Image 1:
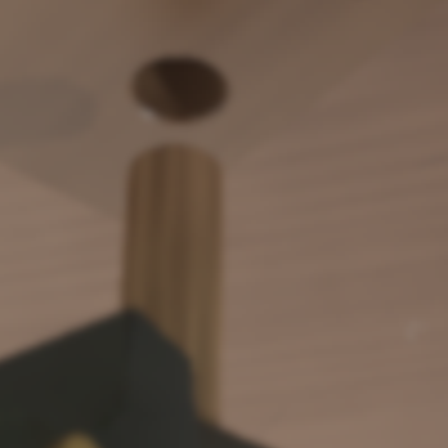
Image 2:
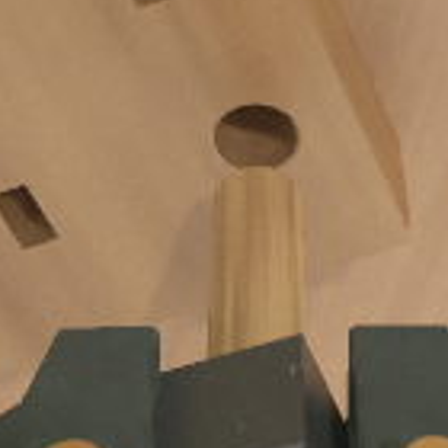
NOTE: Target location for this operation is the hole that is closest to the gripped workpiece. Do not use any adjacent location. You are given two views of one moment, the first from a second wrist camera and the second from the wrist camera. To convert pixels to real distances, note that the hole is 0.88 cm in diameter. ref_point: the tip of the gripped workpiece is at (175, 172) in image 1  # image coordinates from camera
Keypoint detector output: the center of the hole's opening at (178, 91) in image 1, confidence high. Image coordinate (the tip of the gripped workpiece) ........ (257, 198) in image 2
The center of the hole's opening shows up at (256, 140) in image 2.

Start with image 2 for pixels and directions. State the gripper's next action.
It's lined up and straight, so push it straight in.
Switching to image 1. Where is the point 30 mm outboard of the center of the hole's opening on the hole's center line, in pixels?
(167, 369)
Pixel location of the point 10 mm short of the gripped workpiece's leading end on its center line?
(172, 263)
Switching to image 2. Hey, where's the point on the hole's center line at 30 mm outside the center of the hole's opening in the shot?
(257, 340)
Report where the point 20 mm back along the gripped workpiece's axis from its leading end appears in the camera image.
(255, 336)
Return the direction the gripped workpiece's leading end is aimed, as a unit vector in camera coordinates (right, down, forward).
[-0.03, -0.55, 0.83]
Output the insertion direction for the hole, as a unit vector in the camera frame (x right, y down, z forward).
[-0.04, -0.56, 0.83]
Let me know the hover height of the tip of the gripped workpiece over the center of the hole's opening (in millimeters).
9.7
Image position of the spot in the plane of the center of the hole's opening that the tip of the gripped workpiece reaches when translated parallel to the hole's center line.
(256, 140)
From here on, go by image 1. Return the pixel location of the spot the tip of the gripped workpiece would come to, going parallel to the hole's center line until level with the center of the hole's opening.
(178, 91)
